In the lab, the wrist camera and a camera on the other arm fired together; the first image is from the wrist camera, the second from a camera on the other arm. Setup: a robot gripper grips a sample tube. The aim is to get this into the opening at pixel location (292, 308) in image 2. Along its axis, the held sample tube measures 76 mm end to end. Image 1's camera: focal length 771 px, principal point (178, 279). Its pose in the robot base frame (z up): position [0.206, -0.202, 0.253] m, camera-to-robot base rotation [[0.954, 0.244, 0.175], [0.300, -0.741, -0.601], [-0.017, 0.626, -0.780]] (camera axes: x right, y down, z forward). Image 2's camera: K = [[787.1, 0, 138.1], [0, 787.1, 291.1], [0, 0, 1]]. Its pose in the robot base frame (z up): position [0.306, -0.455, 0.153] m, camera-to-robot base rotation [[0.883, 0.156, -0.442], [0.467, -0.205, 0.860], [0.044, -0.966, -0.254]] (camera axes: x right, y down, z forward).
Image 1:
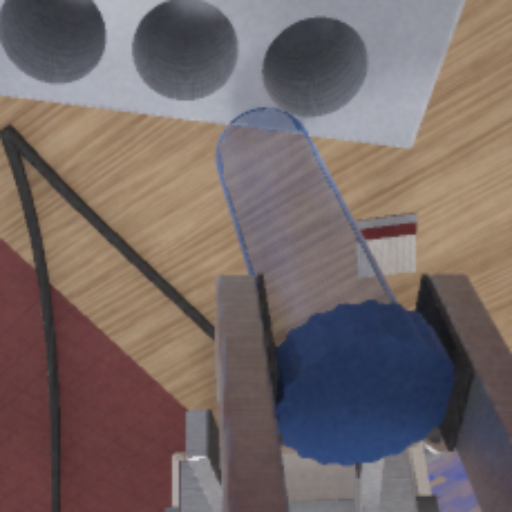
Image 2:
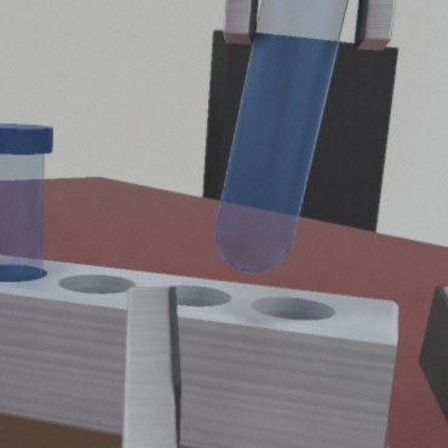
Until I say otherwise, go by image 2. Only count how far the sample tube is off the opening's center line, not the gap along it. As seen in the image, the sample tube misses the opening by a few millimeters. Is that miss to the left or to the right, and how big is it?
To the left, 12.6 mm
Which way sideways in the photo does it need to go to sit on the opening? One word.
right
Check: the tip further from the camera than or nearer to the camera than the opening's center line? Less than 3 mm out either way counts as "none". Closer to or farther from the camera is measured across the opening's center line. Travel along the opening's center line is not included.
Nearer
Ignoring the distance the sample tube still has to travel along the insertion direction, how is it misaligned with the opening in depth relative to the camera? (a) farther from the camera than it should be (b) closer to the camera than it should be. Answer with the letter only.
b
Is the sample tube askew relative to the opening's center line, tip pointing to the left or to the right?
Left
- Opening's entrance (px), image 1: (314, 69)
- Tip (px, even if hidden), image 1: (255, 134)
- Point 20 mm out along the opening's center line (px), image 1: (327, 112)
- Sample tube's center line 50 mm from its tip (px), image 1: (315, 281)
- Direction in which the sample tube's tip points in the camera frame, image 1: [-0.11, -0.61, 0.79]
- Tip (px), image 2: (246, 270)
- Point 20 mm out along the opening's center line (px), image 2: (299, 233)
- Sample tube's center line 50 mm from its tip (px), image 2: (290, 67)
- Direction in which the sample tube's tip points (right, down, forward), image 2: [-0.17, 0.95, 0.26]
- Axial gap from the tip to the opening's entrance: 11.2 mm
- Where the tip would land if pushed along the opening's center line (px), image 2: (242, 313)
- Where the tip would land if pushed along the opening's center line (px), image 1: (252, 110)
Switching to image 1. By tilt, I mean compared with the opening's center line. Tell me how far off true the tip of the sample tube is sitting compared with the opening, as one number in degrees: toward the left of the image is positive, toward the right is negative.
7.4°
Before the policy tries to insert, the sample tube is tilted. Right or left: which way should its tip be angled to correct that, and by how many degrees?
Right, 7.4 degrees
